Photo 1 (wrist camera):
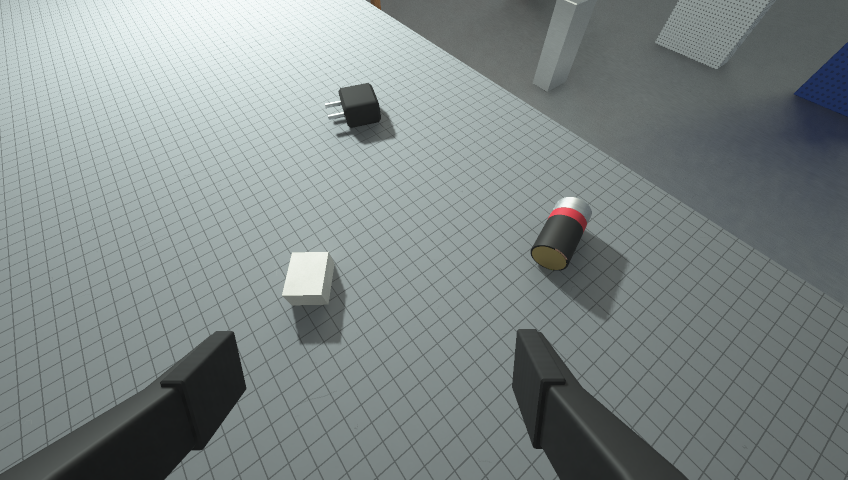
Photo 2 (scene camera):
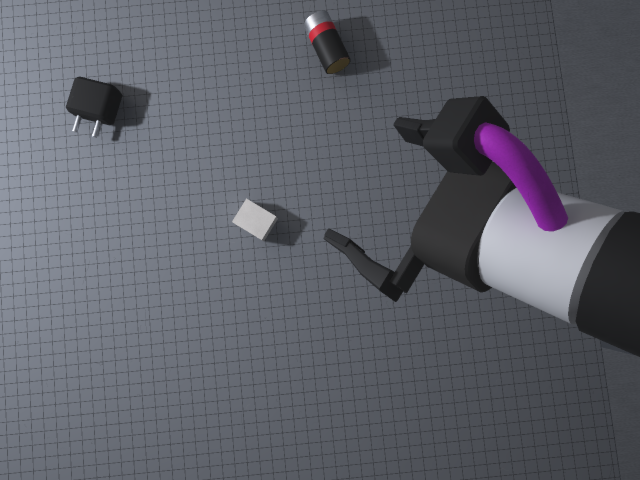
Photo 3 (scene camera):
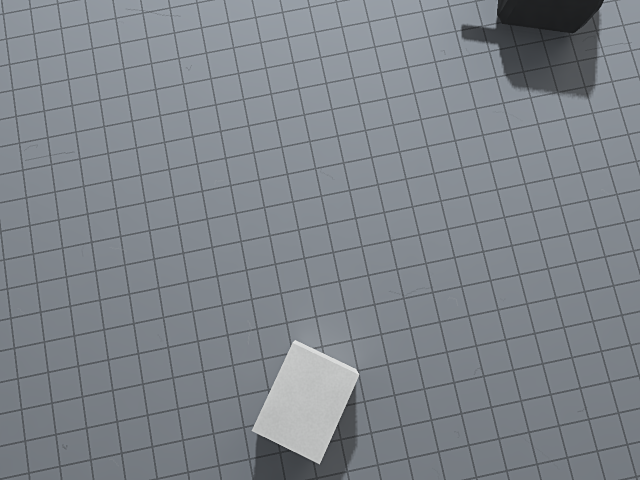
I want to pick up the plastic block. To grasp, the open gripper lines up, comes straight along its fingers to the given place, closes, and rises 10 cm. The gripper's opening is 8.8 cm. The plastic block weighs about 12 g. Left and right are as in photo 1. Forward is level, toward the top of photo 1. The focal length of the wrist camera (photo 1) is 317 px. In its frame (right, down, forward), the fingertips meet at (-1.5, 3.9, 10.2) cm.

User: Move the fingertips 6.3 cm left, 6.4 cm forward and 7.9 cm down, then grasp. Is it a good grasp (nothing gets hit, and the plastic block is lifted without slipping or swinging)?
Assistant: Yes.
